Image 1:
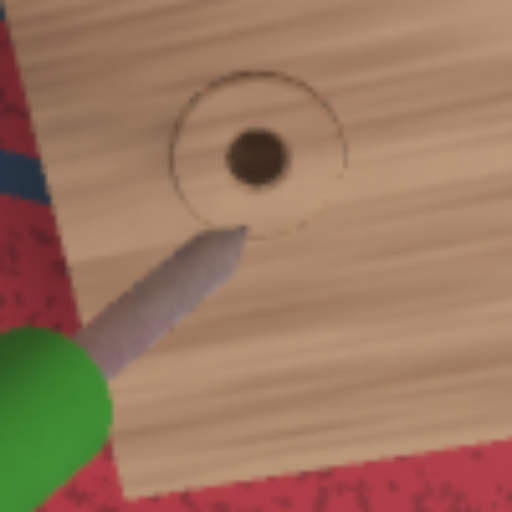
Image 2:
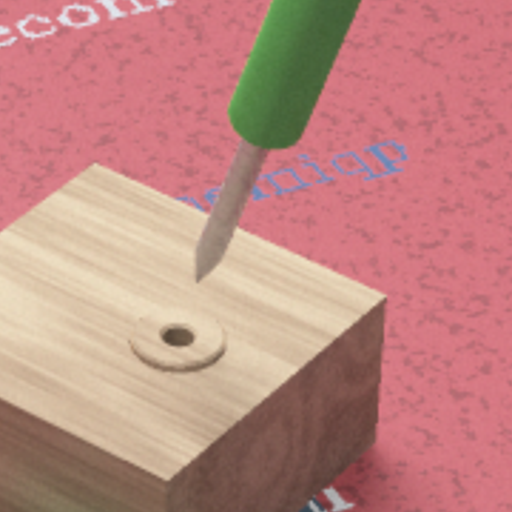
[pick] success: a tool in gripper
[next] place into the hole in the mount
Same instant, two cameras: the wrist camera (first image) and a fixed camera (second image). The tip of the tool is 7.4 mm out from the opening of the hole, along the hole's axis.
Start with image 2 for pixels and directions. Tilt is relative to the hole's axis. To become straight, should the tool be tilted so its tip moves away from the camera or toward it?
It should be tilted so its tip moves toward the camera.
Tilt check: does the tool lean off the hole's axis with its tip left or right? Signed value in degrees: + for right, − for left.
-14.0
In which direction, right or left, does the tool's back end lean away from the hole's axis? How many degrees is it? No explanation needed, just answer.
Right, 14.0°
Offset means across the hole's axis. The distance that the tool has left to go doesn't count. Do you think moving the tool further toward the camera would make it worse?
No
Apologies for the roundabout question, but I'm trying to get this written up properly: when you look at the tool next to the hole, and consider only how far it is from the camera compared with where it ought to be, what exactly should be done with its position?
Move it closer to the camera
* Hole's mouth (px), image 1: (255, 160)
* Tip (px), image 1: (245, 229)
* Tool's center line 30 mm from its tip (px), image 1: (54, 388)
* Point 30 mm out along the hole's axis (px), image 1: (222, 304)
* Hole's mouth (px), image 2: (178, 334)
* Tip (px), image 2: (197, 281)
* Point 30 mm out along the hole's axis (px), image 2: (185, 142)
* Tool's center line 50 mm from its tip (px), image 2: (308, 20)
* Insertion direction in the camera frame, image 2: [-0.03, 0.83, 0.55]
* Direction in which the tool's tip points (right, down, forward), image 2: [-0.26, 0.66, 0.70]
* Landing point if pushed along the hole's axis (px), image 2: (195, 327)
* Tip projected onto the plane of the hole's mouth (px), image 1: (252, 196)
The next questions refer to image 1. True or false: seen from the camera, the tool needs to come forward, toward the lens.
True
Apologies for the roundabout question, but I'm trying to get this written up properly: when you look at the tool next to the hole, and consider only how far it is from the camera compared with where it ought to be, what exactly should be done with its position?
Move it closer to the camera
